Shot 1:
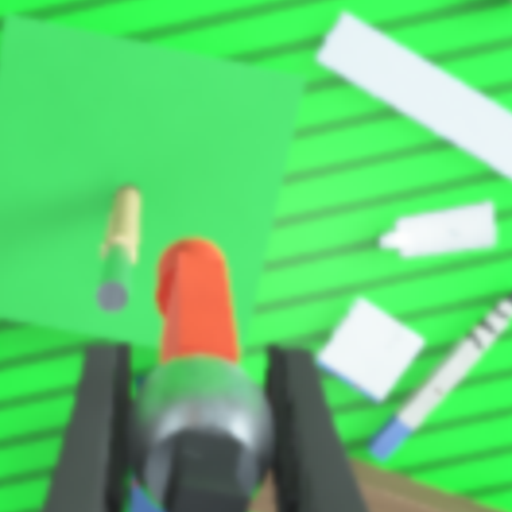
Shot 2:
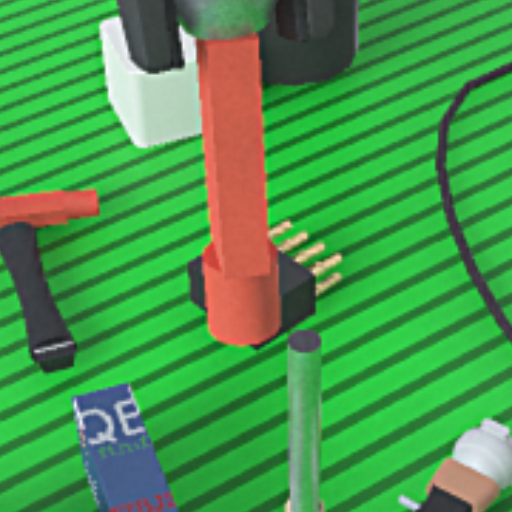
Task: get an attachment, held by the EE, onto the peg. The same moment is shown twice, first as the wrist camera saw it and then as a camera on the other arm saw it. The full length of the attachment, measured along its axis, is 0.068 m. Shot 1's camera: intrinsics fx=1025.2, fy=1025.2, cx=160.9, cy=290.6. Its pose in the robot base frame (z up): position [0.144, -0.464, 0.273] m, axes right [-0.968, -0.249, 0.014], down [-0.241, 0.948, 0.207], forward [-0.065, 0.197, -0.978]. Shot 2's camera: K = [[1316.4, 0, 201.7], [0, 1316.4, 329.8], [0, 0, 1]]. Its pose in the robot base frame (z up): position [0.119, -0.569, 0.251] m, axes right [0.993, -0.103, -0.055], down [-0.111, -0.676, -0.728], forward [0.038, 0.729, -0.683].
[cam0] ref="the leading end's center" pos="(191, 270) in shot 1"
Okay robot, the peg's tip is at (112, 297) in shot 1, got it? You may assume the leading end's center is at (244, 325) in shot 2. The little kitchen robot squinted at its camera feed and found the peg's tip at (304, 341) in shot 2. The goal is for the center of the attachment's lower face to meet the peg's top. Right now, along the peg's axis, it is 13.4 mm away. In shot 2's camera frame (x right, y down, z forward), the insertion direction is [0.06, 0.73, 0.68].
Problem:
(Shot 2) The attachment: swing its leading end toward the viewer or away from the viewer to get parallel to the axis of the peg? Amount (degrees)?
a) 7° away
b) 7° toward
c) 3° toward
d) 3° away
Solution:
a
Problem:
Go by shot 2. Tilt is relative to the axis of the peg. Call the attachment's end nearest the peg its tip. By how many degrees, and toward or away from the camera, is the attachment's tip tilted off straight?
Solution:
7 degrees, toward the camera.
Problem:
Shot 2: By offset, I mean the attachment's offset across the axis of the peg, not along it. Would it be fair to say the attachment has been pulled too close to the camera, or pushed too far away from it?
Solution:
pulled
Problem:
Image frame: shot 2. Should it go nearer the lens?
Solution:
No
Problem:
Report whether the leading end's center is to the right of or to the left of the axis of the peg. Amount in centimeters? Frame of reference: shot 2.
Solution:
left, 0.84 cm
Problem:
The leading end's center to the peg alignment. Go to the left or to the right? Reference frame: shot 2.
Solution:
right
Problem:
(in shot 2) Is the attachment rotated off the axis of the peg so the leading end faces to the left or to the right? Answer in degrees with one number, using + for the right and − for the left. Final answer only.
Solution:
1
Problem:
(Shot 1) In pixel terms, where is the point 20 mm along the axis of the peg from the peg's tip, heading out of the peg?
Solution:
(107, 328)
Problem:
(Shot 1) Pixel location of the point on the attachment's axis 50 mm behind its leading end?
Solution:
(199, 431)
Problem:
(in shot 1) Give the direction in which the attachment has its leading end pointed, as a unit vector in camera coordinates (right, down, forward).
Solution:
[0.01, -0.33, 0.94]
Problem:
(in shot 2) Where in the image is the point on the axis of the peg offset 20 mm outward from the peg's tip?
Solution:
(304, 235)
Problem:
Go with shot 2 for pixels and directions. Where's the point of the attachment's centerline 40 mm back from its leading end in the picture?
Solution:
(226, 48)
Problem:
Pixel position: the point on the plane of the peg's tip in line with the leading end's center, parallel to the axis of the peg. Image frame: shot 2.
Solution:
(247, 394)
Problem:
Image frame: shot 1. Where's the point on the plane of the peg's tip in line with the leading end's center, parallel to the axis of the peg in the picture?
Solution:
(187, 254)
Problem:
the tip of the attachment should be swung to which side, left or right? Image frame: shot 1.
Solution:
left
